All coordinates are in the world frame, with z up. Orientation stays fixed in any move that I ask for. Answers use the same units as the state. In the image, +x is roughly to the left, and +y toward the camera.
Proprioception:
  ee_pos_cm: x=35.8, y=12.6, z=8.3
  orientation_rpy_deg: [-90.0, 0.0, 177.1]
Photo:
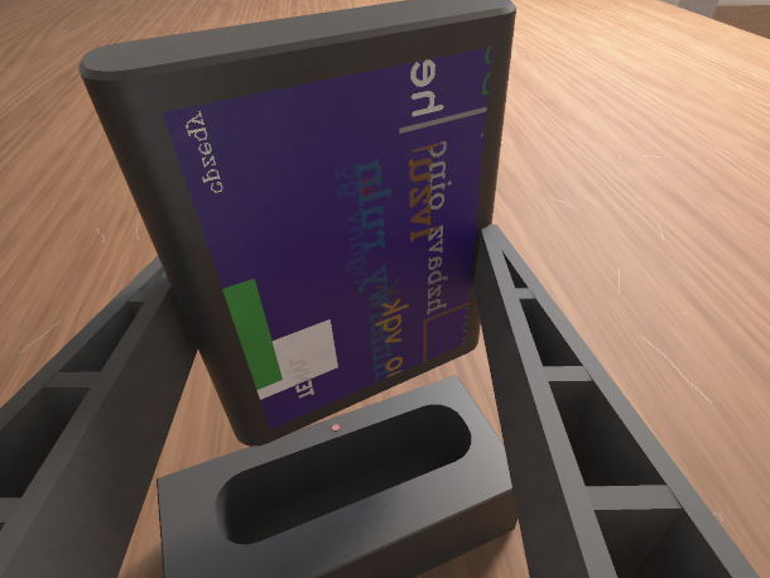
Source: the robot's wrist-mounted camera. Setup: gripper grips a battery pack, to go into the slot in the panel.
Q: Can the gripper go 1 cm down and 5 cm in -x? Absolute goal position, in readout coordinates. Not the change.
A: x=30.8, y=12.6, z=7.3
